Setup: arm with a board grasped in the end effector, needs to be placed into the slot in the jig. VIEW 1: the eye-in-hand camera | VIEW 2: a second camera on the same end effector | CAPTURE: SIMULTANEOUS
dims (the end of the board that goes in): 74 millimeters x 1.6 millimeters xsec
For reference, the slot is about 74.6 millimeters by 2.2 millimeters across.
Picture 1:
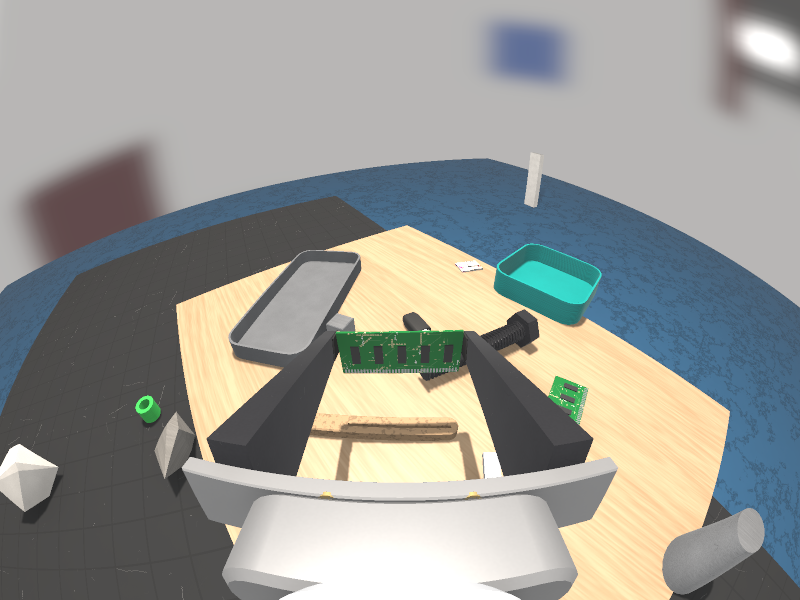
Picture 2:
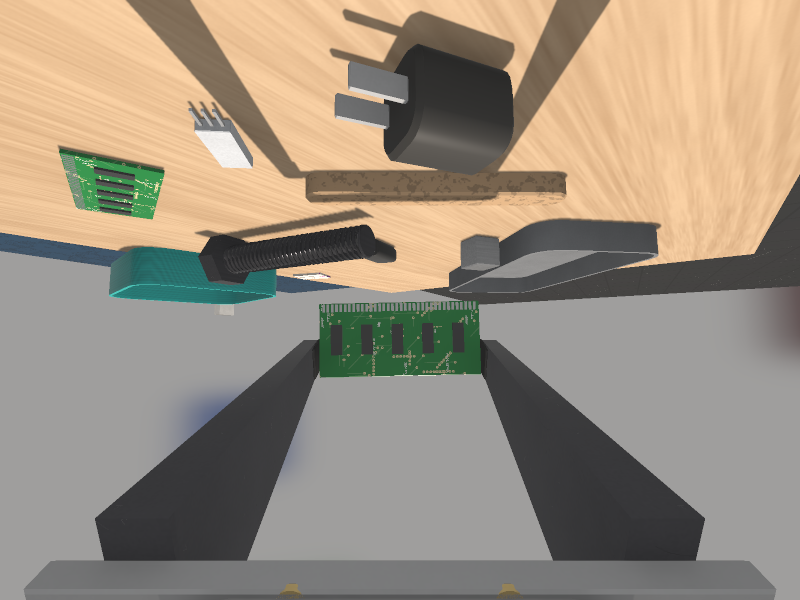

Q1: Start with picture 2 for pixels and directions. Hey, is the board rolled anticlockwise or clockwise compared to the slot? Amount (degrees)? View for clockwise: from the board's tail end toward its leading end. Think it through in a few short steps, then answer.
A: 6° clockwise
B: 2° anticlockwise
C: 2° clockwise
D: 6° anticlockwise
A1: Across its leading end, its midline runs from [322, 304] to [474, 300]
Matched to the slot, that would run from [322, 303] to [474, 301]
So it's rolled about 2° anticlockwise
Answer: B
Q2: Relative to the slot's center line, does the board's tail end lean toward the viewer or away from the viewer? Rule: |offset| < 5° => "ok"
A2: ok
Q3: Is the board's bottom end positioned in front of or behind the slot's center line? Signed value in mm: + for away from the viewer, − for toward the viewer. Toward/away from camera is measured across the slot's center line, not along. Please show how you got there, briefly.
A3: Picture 2: leading end at [398, 302], slot at [401, 199]
Picture 1: leading end at [400, 372], slot at [399, 426]
Let g be the gap along the axis, d the offset away from picture 2's camera, and s the offset to the right in picture 2
s ≈ -1.5 mm
In picture 2 it looks 46.6 mm out along the axis: 0.94 g + 0.35 d = 46.6
In picture 1 it looks 34.6 mm out along the axis: 0.53 g + 0.84 d + 0.01 s = 34.6
Solving: g = 44.7 mm, d = 13.0 mm
Answer: 13.0
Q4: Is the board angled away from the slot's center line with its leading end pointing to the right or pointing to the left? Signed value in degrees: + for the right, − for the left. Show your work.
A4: Leading end at [398, 302]
30 mm back along its center line: [400, 367]
If it were straight, that would be at [399, 367]
The difference has a component of 0.8 px to the right
At about 2.18 px/mm, that's 0.8 / 2.18 = 0.4 mm
Its tail end leans asin(0.4 / 30) = 1° that way, so its leading end points to the left
Answer: -1
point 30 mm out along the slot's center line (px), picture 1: [398, 402]
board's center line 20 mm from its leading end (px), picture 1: [400, 349]
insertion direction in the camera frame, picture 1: [0.01, 0.82, 0.57]
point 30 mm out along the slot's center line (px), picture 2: [401, 265]
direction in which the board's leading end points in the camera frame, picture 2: [-0.02, -1.00, 0.09]
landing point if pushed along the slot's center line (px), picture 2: [397, 208]
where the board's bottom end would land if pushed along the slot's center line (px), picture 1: [401, 412]
